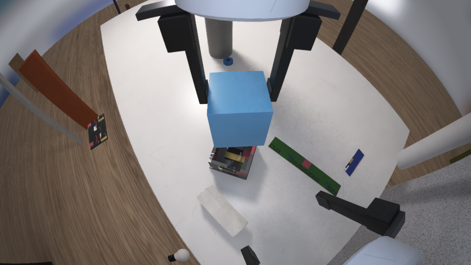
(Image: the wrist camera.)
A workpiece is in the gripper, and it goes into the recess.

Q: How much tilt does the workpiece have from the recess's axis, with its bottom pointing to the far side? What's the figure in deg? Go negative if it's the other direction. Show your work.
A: If it were straight, the workpiece would be seen about 27° from end-on
It's seen about 34° from end-on
Its top leans 34 - 27 = 7° to the far side, so its bottom points to the near side
Final answer: -7

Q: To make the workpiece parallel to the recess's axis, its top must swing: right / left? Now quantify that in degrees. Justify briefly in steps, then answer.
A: Bottom at [237, 126]
50 mm back along its center line: [238, 99]
If it were straight, that would be at [239, 103]
The difference has a component of 1.0 px left
At about 0.98 px/mm, that's 1.0 / 0.98 = 1.0 mm
Its top leans asin(1.0 / 50) = 1° that way, so its bottom points right
Final answer: 1° right

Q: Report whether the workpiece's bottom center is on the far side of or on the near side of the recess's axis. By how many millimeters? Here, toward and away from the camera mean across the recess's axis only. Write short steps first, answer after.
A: Bottom at [237, 126], recess at [233, 149]
Gap along the axis ≈ 91.7 mm
Pushed straight in, it lands at [236, 150]
Its miss has a component of 0.7 px to the near side
Scale that way ≈ 0.54 px/mm
Offset = 0.7 / 0.54 = 1.3 mm
Final answer: 1.3 mm to the near side

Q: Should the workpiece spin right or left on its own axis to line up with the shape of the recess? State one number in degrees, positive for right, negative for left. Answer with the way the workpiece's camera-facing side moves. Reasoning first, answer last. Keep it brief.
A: Across its bottom, its midline runs from [214, 127] to [260, 125]
Matched to the recess, that would run from [216, 120] to [260, 132]
So it's rolled about 21° right
Final answer: -21
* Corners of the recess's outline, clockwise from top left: [223, 129], [254, 139], [245, 170], [211, 159]
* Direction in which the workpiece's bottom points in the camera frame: [0.02, 0.53, 0.85]
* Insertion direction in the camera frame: [0.00, 0.42, 0.91]
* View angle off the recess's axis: 19°
